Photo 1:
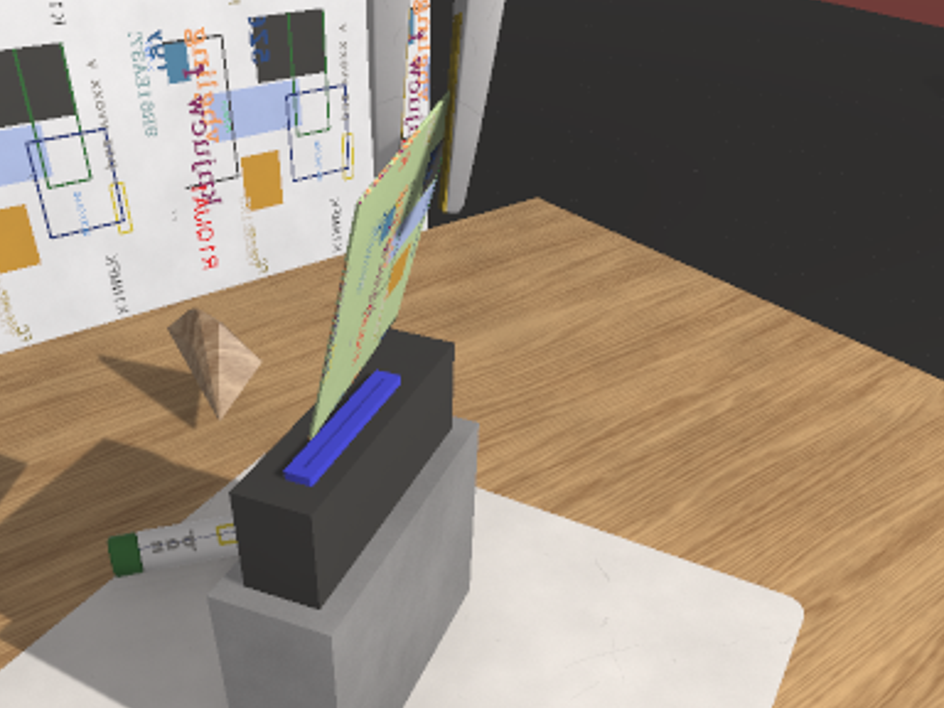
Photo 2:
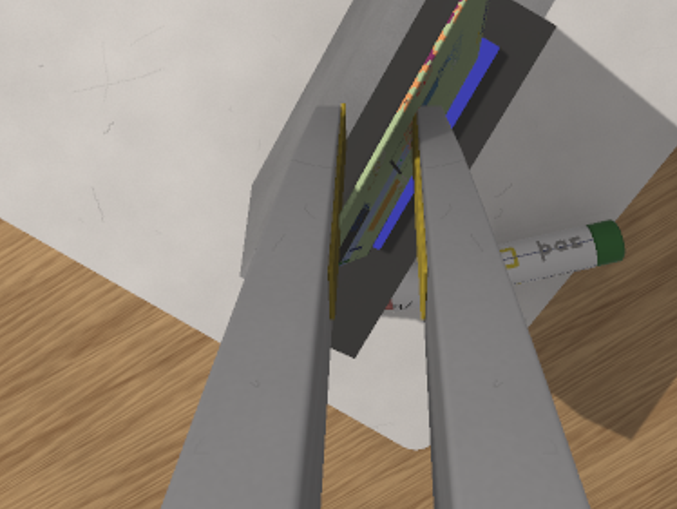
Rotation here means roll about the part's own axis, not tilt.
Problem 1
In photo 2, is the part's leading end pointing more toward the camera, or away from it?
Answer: away

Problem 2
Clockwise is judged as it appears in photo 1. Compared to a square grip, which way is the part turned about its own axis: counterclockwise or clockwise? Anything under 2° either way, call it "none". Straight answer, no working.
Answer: clockwise
